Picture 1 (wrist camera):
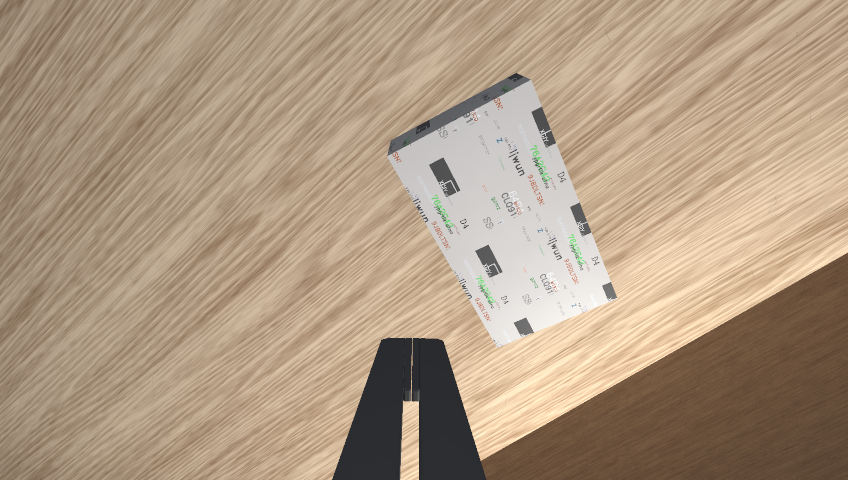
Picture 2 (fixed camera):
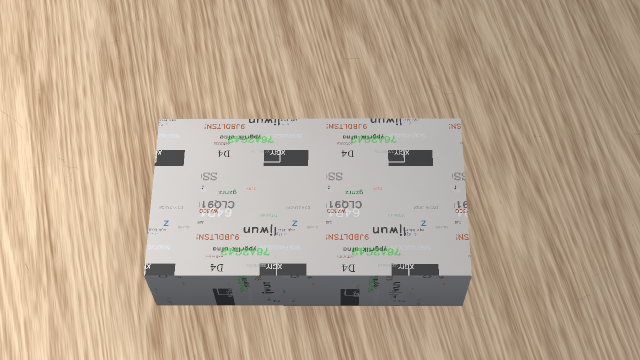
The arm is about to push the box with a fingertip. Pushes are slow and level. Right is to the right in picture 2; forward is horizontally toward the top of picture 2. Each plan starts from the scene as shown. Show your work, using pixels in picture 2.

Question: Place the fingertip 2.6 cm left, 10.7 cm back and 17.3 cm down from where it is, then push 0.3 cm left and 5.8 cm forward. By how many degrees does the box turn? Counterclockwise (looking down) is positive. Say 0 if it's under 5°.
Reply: Center of mass: [309, 211]
Path: [383, 324] to [375, 222]
Looking along the push, its line passes 3.5 cm right of the center of mass.
Pushing on the right turns it counterclockwise.
Answer: 21

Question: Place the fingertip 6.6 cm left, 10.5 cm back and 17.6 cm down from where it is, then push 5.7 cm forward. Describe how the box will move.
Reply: Center of mass: [309, 211]
Path: [305, 323] to [307, 224]
Looking along the push, its line passes 0.1 cm left of the center of mass.
That leaves almost no lever to turn it.
Answer: It slides along with almost no turn.

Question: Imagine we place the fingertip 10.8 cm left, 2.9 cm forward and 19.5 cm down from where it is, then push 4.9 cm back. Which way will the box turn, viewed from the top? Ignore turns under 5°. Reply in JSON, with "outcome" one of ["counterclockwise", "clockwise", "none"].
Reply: Center of mass: [309, 211]
Path: [238, 123] to [234, 195]
Looking along the push, its line passes 4.4 cm right of the center of mass.
Pushing on the right turns it counterclockwise.
Answer: {"outcome": "counterclockwise"}

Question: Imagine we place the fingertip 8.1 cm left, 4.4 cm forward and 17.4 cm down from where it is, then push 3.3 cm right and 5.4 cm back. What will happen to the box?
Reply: Center of mass: [309, 211]
Path: [281, 82] to [339, 161]
Looking along the push, its line passes 2.9 cm left of the center of mass.
Pushing on the left turns it clockwise.
Answer: It slides, and turns clockwise by about 15° (seen from above).

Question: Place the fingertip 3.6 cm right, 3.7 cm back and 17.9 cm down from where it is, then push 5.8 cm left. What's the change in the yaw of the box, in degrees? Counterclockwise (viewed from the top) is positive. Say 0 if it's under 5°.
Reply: Center of mass: [309, 211]
Path: [491, 208] to [387, 207]
Looking along the push, its line passes 0.1 cm right of the center of mass.
That leaves almost no lever to turn it.
Answer: 0
